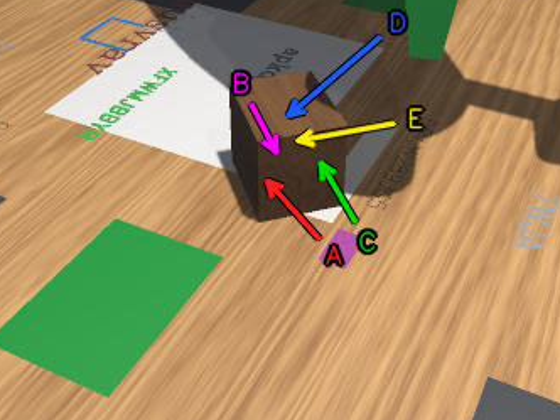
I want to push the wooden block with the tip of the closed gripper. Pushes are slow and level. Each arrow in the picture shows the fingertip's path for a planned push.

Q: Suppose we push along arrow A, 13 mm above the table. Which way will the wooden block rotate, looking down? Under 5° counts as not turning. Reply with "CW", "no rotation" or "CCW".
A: CW
